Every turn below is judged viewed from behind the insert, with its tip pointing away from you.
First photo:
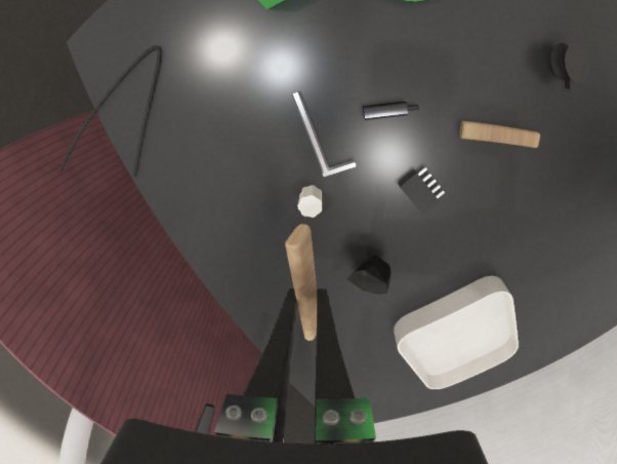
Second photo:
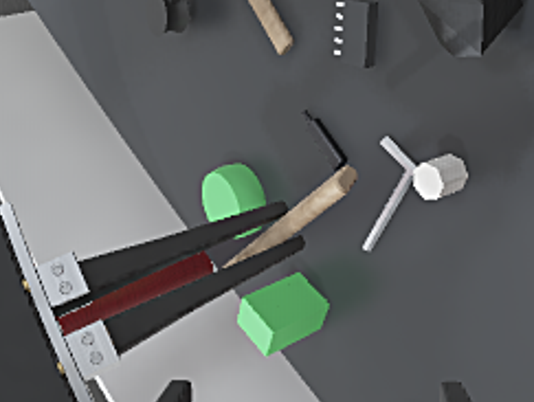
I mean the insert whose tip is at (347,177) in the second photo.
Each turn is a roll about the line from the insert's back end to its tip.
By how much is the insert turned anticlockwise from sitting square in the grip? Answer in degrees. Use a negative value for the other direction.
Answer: -24
